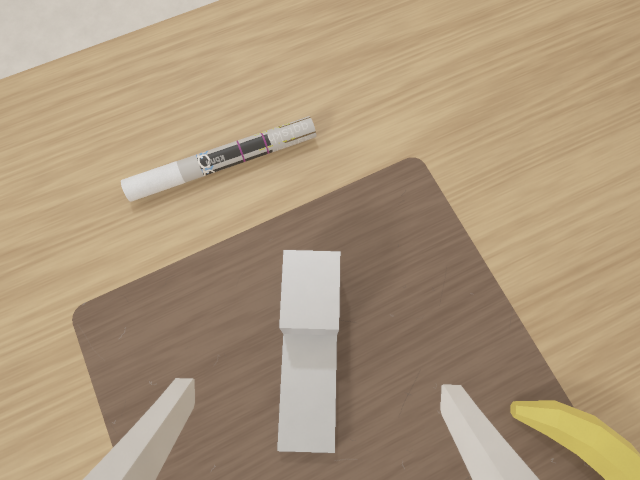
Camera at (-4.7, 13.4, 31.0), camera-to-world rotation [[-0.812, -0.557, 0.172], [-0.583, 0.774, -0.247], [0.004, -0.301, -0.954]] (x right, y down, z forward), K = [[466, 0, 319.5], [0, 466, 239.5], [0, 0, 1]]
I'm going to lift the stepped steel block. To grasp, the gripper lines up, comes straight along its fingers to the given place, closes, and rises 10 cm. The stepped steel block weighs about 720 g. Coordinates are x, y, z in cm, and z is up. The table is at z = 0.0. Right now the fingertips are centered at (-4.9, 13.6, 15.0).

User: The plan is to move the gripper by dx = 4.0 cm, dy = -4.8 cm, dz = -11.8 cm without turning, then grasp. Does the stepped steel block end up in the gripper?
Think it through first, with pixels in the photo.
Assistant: Open fingertips: (244, 281) and (376, 284)
Their height above the table: 3.2 cm
Way in: clear.
The fingers overlap it by 1.4 cm from their tips.
Width at the pads: 3.3 cm
Once gripped, the pads press on it head-on.
Weight: about 720 g
Center of mass: (310, 321)
The pads can hold that.
Answer: Yes
